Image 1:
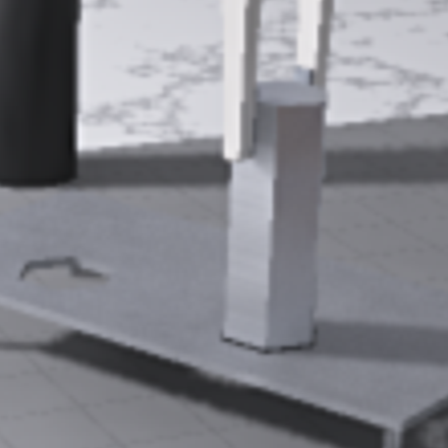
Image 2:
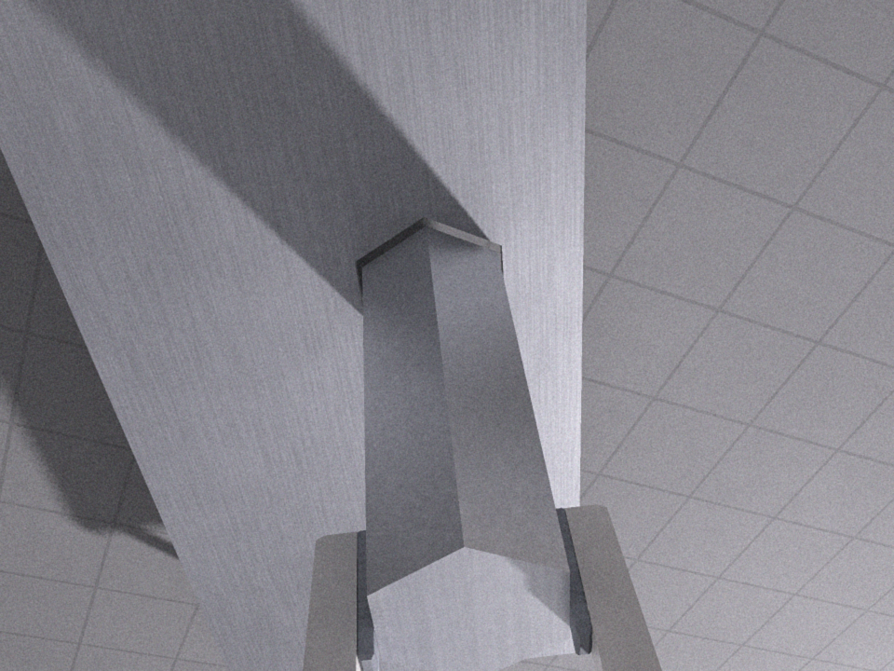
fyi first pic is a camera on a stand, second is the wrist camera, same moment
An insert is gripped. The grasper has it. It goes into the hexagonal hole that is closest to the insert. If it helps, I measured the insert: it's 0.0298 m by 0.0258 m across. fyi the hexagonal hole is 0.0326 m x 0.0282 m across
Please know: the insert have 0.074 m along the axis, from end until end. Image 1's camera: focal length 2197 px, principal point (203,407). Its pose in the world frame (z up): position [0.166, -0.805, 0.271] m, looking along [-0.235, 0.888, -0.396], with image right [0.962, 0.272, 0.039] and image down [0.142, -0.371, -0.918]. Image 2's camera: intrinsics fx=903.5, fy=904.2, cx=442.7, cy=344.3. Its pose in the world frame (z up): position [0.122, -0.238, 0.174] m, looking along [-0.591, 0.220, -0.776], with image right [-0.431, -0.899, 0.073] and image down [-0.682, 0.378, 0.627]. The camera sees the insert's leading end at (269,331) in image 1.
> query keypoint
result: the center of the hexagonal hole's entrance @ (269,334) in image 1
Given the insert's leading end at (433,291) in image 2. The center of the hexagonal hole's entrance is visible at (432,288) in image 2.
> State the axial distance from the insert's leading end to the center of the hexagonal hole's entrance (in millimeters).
1.1
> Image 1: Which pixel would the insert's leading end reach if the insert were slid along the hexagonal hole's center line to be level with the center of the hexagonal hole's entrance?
(269,334)
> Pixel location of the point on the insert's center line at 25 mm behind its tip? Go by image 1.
(273,252)
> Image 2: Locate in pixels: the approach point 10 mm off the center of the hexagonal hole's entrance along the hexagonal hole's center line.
(435,319)
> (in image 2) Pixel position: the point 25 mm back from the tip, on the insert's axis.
(443,375)
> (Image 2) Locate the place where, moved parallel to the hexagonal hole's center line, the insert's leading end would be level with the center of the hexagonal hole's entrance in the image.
(433,288)
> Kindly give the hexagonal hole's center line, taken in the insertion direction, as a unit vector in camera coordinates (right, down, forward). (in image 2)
[-0.07, -0.63, 0.78]
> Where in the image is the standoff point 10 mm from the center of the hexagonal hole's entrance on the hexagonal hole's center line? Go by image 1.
(271,303)
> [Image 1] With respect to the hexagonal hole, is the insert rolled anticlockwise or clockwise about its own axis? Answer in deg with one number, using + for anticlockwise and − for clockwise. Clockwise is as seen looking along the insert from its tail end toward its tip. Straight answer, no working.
0
